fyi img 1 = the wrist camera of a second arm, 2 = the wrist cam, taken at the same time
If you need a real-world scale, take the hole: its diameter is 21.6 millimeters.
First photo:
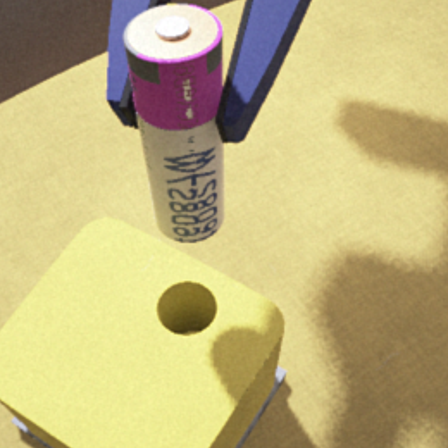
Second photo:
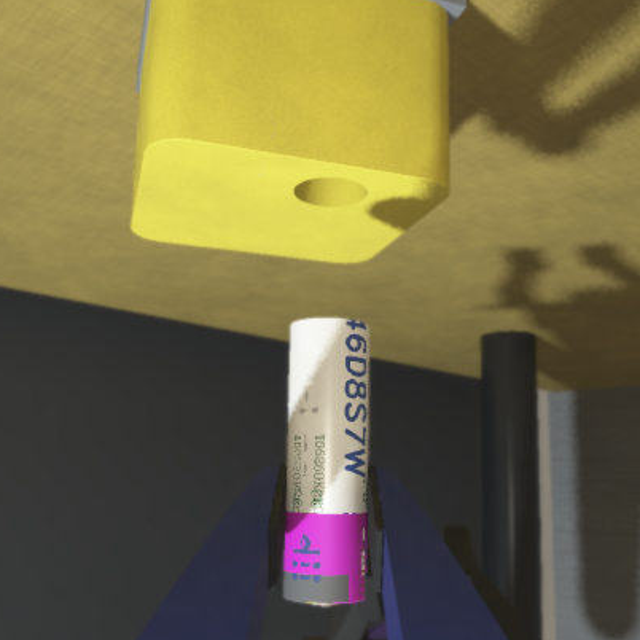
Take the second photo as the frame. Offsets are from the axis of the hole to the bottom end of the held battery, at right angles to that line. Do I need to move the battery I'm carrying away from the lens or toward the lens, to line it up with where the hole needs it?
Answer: I need to move it away from the lens.
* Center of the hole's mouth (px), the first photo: (186, 307)
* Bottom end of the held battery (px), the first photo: (189, 214)
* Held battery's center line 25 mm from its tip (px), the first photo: (184, 161)
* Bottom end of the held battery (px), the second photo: (329, 325)
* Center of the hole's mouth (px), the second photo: (330, 192)
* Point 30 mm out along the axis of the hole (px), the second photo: (328, 292)
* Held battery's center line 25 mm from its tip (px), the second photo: (328, 419)
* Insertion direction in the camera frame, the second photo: [0.02, -0.99, 0.17]
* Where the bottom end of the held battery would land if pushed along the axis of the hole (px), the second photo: (332, 177)
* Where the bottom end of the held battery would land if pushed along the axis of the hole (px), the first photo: (196, 282)
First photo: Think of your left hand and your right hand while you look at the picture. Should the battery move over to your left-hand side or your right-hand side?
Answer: It should move over to the left-hand side.
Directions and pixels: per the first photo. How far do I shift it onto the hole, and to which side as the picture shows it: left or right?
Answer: 4.2 mm to the left
